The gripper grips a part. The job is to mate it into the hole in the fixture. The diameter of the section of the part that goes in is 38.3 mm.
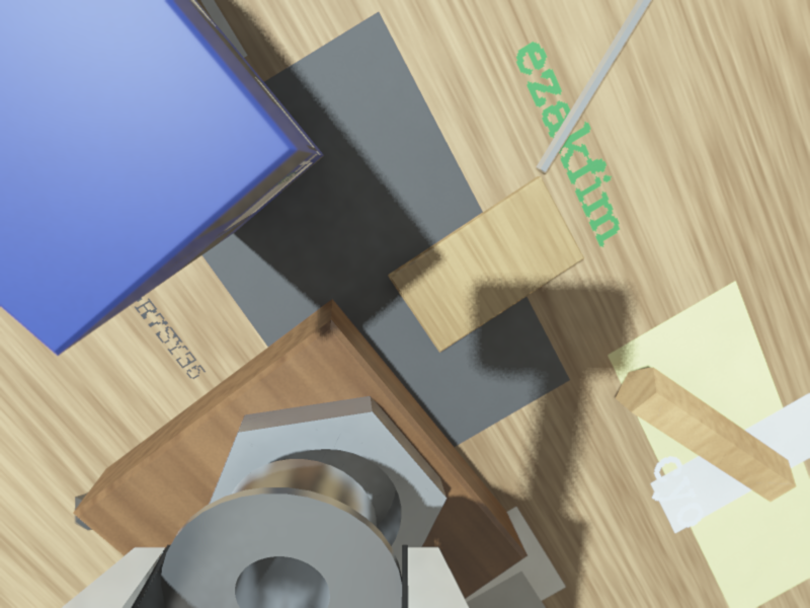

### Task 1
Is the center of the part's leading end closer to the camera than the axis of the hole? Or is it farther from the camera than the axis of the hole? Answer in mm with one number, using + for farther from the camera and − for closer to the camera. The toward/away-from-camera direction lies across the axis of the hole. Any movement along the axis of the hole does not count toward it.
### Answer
-6
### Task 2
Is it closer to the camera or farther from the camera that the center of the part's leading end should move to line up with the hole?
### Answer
farther
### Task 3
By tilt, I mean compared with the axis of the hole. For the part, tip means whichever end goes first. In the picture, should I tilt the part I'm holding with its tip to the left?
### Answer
Yes
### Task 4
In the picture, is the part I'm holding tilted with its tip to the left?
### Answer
No
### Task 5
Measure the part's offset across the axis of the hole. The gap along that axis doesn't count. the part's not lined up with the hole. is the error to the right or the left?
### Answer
to the left
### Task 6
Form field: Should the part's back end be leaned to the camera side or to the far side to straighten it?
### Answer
The back end should be leaned 3° to the camera side.
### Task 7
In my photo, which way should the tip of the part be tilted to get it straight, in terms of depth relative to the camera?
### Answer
Away from the camera
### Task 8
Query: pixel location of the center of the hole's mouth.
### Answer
(323, 519)
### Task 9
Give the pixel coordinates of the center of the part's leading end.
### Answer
(301, 523)
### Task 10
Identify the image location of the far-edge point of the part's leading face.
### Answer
(297, 582)
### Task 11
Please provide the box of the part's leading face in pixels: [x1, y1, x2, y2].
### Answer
[225, 459, 376, 582]
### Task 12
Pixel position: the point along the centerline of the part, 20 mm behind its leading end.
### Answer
(283, 589)
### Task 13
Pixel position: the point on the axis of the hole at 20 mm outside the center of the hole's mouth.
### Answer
(320, 574)
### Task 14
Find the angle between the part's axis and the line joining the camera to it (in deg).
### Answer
42°
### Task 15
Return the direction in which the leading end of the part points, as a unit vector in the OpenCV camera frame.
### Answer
[0.00, -0.31, 0.95]
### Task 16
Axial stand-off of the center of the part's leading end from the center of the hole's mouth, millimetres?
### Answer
9 mm
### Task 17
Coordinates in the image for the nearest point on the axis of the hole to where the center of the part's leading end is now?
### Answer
(322, 543)
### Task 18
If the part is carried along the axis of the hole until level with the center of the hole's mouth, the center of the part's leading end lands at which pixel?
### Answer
(303, 500)
